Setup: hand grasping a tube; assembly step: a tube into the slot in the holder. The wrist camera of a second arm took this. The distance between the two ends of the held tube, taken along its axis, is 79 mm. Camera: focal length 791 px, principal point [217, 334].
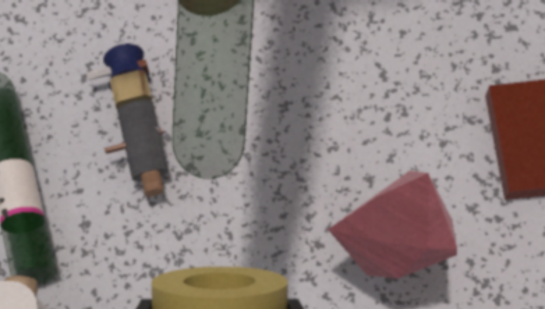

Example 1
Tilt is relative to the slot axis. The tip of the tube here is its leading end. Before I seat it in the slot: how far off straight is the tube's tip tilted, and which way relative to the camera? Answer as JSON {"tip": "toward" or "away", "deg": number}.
{"tip": "toward", "deg": 3.6}

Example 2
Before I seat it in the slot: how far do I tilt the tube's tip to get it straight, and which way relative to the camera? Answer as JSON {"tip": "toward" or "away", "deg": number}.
{"tip": "away", "deg": 3.6}

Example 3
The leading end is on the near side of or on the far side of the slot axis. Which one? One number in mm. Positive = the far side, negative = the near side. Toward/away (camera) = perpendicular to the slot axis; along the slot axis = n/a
0

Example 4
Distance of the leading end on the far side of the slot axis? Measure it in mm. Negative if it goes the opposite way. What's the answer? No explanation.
0

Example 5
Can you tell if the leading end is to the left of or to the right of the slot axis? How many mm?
left, 2 mm

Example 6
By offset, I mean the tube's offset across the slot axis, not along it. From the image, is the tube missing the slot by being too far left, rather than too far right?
Yes

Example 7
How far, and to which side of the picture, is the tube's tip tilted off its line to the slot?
3.8° to the left

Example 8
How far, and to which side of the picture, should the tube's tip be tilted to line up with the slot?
3.8° to the right
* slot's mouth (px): [219, 280]
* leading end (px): [206, 178]
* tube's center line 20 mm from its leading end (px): [212, 74]
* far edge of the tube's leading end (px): [206, 178]
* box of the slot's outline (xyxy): [183, 272, 255, 289]
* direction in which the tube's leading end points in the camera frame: [-0.06, 0.97, 0.23]
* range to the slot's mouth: 16.5 cm
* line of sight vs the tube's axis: 87.6 degrees

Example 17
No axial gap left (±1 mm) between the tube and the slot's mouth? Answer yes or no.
no
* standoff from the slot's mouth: 21 mm
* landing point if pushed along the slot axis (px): [207, 280]
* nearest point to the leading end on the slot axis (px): [218, 178]
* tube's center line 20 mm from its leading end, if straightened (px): [205, 73]
